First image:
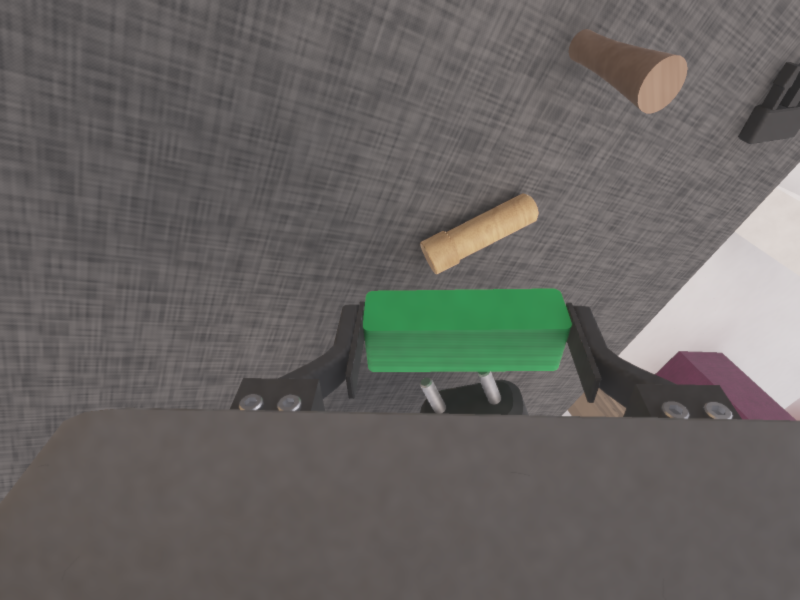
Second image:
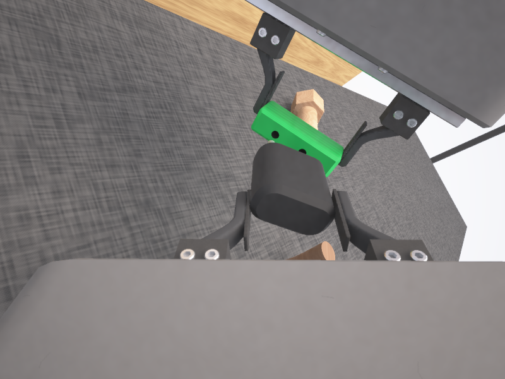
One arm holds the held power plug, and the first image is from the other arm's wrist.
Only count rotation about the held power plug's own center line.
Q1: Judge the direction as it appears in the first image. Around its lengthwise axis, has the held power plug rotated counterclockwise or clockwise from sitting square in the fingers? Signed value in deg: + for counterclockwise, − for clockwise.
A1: 26
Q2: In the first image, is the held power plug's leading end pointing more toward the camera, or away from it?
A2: toward
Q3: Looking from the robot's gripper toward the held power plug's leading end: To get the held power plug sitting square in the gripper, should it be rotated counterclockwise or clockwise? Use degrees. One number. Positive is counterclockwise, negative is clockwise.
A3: 26
